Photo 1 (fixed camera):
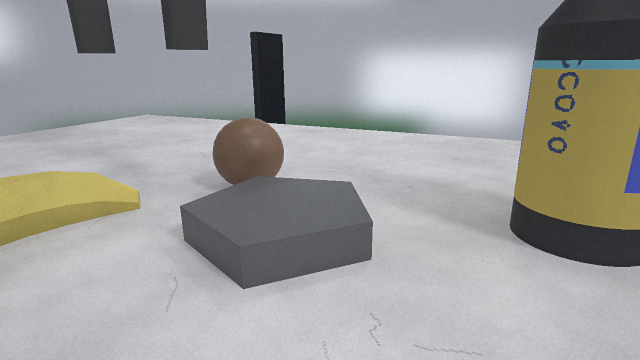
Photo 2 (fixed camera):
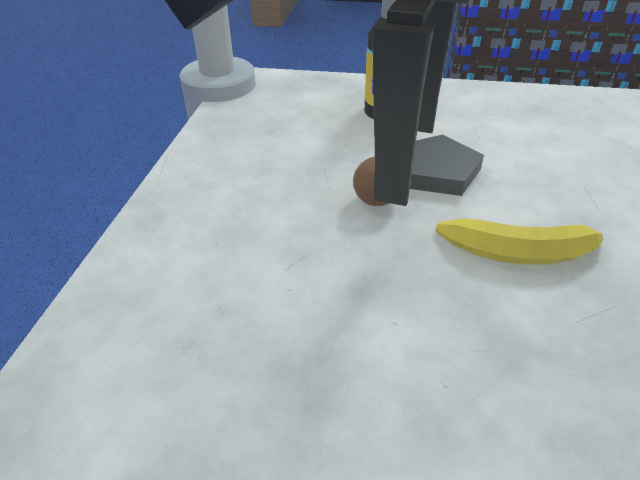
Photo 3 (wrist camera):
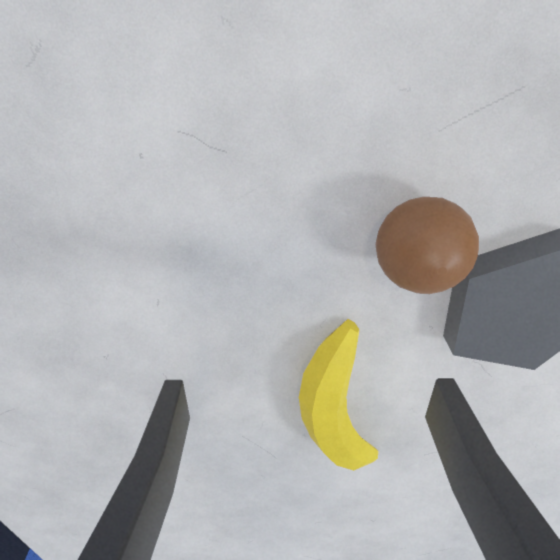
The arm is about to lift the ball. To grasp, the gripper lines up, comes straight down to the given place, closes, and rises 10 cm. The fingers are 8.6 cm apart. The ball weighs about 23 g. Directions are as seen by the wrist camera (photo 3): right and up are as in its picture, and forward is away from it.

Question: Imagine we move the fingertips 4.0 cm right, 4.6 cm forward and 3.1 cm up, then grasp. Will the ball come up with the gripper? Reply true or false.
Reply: false

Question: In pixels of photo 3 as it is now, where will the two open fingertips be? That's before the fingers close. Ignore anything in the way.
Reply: [294, 304] and [478, 303]

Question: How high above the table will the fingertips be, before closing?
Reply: 2.4 cm

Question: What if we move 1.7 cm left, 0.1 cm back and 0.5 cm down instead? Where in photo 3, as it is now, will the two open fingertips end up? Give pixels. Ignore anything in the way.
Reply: [139, 416] and [383, 414]

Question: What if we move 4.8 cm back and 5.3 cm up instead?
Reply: [139, 233] and [509, 231]

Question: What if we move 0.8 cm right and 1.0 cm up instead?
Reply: [208, 372] and [451, 370]

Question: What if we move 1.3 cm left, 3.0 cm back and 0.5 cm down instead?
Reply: [113, 450] and [423, 448]
